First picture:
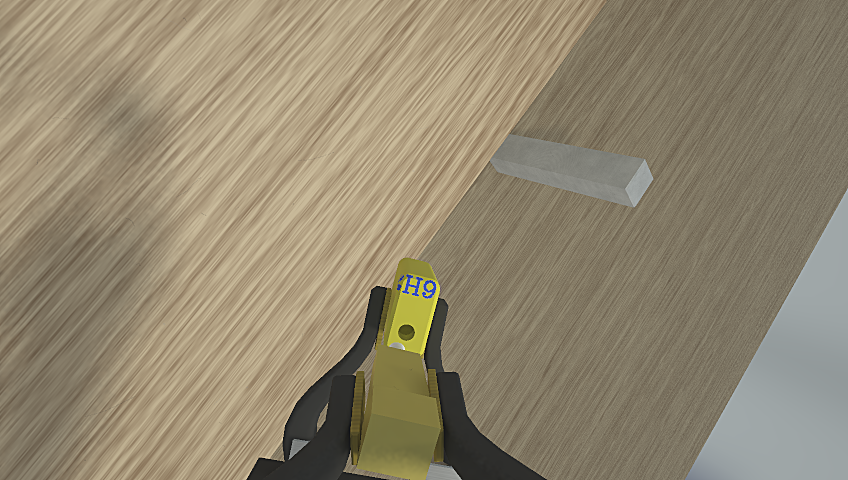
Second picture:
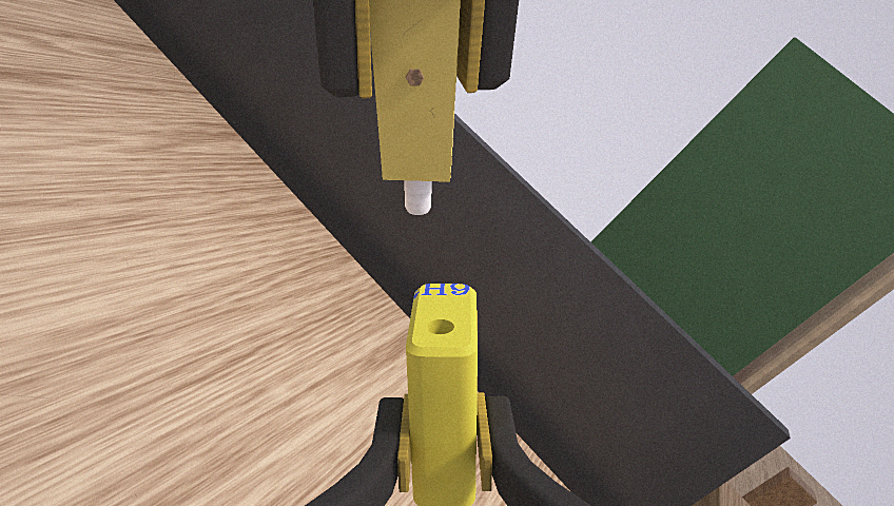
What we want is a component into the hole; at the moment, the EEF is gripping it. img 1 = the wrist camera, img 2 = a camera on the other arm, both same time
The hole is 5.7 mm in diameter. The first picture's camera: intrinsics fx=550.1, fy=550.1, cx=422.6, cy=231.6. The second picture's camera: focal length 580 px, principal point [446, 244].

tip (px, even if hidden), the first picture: [396, 349]
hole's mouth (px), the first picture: [406, 332]
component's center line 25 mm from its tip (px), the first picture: [397, 388]
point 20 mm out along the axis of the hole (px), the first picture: [407, 350]
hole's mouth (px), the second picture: [440, 326]
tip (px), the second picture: [418, 210]
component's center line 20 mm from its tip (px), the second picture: [417, 106]
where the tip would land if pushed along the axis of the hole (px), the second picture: [422, 323]
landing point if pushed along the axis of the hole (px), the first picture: [396, 326]

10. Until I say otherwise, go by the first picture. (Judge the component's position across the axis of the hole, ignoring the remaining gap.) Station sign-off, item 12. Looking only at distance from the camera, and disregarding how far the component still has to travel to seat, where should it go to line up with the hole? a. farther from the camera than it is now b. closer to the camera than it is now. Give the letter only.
a

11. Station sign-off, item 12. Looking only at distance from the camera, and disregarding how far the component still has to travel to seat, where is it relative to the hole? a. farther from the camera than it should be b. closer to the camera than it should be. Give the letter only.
b

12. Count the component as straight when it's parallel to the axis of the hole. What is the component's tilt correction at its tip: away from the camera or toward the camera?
The tip needs 5.5° away from the camera.

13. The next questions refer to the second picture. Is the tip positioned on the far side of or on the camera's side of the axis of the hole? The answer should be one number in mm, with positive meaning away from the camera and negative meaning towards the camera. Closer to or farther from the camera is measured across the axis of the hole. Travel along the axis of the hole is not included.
1.4

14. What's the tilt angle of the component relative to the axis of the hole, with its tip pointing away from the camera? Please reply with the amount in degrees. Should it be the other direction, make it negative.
5.3

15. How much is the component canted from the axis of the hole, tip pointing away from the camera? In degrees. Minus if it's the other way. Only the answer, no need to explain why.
5.3
